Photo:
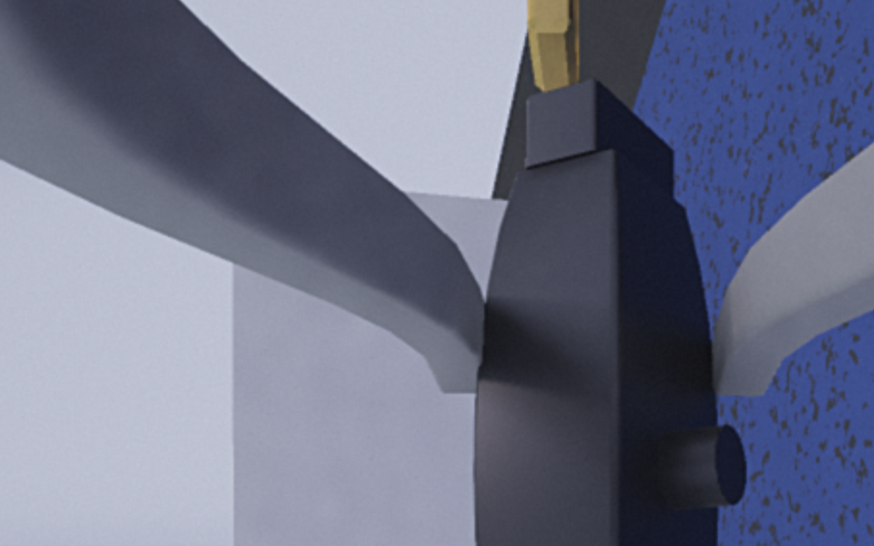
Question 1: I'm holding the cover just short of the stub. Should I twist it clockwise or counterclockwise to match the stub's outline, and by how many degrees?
Clockwise, 28 degrees.

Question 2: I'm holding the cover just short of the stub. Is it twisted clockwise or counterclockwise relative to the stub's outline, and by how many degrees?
Counterclockwise, 28 degrees.

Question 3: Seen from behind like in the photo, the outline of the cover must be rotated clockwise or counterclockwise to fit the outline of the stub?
clockwise

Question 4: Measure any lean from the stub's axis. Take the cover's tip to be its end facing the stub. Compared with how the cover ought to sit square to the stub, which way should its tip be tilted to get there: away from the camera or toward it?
Toward it

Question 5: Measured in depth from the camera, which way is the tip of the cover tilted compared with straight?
Away from the camera

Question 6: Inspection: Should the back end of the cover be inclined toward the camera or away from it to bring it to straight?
The back end should be inclined 2° away from the camera.

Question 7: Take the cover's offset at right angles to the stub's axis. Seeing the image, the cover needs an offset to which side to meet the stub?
The left

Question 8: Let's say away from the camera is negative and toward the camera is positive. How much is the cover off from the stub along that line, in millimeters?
-1.8 mm

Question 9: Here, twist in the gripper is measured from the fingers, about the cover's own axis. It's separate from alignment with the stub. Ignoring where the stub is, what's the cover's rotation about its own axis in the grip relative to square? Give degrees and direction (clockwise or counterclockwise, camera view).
29° counterclockwise

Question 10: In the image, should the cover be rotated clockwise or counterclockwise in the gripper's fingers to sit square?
clockwise
